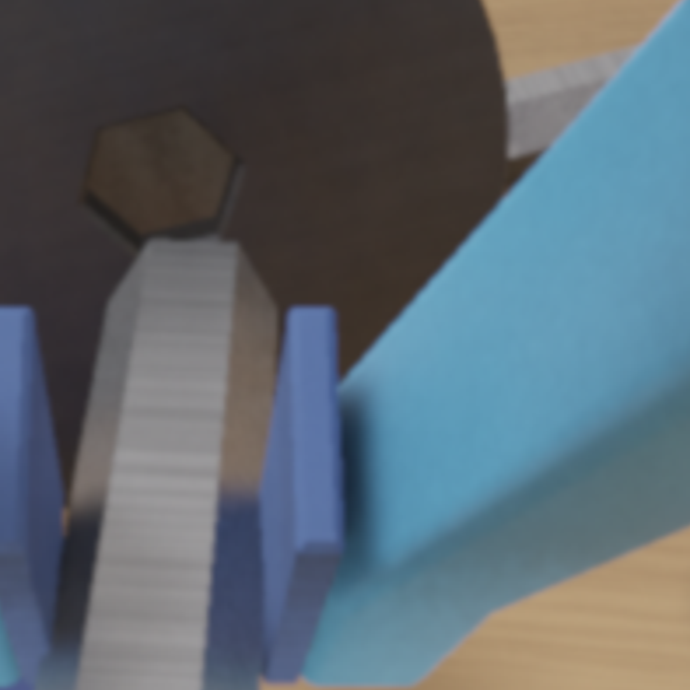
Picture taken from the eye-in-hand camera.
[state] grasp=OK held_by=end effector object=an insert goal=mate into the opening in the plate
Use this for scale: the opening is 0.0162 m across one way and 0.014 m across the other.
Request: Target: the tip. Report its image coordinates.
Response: [192, 306]
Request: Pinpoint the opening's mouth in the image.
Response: [160, 186]
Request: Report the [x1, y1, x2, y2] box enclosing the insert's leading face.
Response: [113, 240, 272, 367]
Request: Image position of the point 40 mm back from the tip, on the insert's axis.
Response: [153, 638]
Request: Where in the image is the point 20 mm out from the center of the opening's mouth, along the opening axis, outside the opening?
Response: [162, 291]
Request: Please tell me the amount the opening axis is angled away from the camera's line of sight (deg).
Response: 27 degrees
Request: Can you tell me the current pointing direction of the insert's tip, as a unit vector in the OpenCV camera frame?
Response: [0.08, -0.67, 0.74]
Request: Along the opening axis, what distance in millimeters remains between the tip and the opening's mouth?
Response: 26.7 mm
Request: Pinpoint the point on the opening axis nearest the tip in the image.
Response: [163, 332]
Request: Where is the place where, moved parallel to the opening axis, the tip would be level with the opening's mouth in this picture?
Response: [186, 161]
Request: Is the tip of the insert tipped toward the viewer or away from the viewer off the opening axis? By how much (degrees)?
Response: Toward, 1 degree
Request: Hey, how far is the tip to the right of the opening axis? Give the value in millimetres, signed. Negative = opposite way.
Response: 2.6
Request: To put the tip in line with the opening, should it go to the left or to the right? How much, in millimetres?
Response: Left, 2.6 mm
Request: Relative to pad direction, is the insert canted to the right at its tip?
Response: Yes
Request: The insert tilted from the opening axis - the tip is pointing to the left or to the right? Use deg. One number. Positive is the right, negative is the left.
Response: 5
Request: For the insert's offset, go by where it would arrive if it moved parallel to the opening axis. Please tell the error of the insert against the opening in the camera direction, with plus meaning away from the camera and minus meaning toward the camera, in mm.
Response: -2.5 mm
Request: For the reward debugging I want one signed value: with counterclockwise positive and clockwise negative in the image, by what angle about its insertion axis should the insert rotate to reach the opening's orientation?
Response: 15°
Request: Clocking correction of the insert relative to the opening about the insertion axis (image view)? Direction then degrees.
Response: CCW 15 deg
